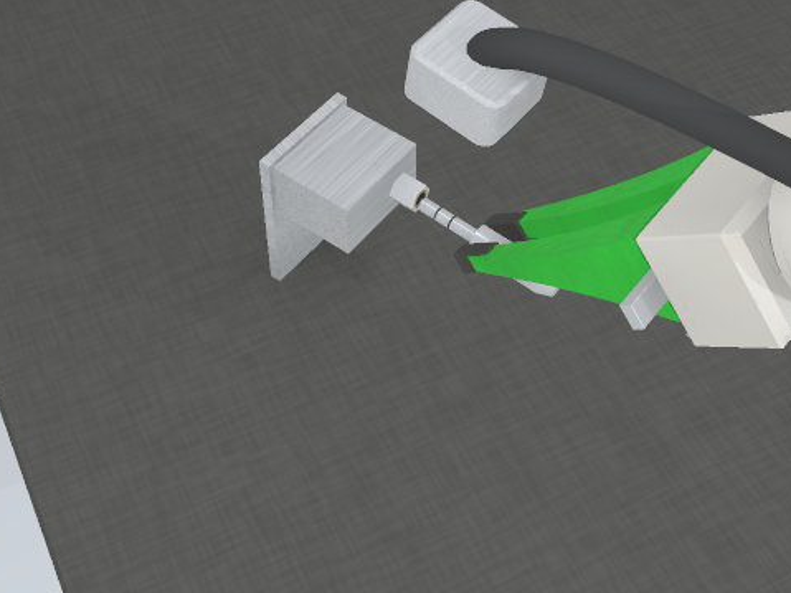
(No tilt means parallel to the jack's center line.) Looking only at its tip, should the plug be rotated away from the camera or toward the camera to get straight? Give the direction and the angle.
Away from the camera, 5°
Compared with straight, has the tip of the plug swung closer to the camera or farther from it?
closer
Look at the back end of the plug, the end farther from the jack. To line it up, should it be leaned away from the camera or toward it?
Toward it
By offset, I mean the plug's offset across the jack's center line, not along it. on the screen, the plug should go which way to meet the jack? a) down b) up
b
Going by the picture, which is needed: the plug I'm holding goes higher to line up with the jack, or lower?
higher
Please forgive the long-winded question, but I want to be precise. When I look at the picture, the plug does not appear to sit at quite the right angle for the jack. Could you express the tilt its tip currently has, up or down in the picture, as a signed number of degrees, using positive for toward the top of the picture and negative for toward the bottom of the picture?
+2°
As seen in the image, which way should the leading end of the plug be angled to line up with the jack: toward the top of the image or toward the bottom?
bottom
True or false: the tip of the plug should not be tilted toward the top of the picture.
True
